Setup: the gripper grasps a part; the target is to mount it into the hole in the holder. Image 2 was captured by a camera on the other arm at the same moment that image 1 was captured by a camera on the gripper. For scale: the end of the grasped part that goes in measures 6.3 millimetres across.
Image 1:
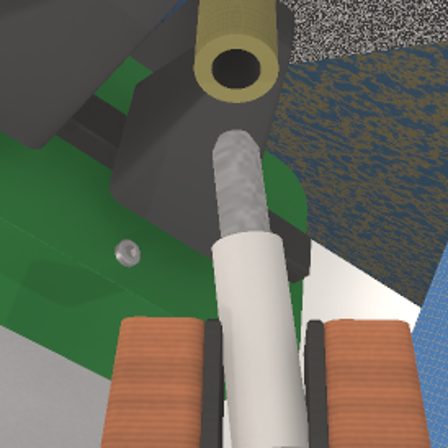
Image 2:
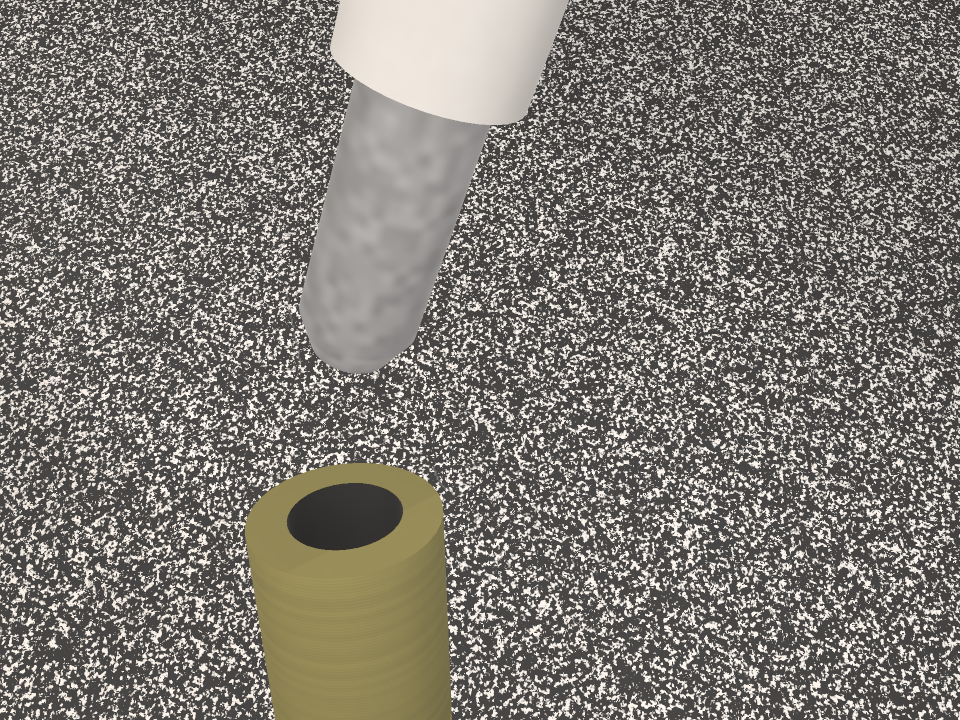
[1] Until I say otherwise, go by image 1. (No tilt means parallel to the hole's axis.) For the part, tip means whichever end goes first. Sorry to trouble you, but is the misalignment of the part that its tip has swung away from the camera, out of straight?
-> No

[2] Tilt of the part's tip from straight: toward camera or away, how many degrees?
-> Toward, 21.7°
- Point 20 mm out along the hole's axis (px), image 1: [234, 162]

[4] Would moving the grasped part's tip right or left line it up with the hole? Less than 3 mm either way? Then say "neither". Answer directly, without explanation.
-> neither
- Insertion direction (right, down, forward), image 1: [0.03, -0.60, 0.80]
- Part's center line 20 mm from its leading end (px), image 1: [251, 280]
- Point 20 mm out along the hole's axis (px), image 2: [313, 194]
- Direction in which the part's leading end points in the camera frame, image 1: [-0.09, -0.85, 0.52]
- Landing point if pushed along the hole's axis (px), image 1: [234, 83]

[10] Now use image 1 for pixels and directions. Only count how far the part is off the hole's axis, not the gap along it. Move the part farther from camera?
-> No
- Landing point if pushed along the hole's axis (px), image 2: [366, 533]
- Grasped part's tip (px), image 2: [349, 348]
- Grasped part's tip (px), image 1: [233, 137]
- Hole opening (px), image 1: [236, 69]
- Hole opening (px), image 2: [345, 514]
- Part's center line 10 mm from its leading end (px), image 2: [398, 184]

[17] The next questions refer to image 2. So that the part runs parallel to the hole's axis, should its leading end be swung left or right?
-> Right
